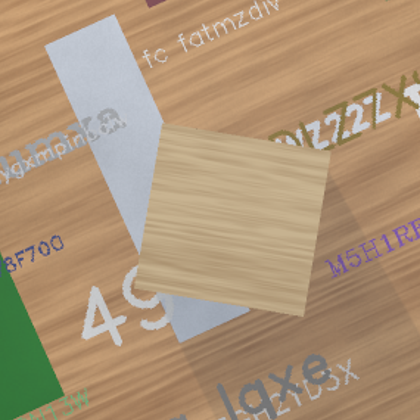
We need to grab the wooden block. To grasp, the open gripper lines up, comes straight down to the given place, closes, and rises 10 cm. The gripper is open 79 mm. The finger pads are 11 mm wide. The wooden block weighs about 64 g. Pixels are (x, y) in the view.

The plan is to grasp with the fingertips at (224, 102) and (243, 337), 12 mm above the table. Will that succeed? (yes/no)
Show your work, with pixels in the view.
Way in: clear.
The fingers overlap it by 28 mm from their tips.
Width at the pads: 56 mm
Once gripped, the pads press on it about 15° from head-on.
Weight: about 64 g
Center of mass: (235, 222), 1 mm horizontally from the middle of where it's gripped
The pads can hold that.
Answer: yes
